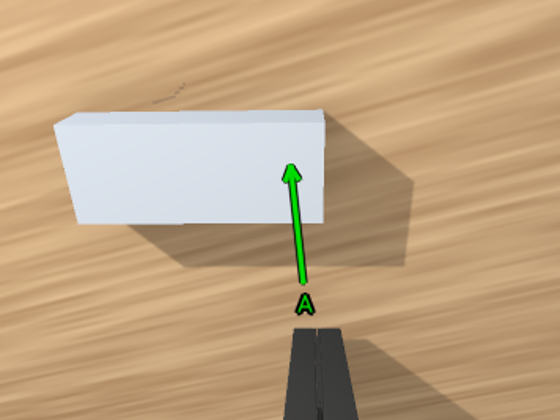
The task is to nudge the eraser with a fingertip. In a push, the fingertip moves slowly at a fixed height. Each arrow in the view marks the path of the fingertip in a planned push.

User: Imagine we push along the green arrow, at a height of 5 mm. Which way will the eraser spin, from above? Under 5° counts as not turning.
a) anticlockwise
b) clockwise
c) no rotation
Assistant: a
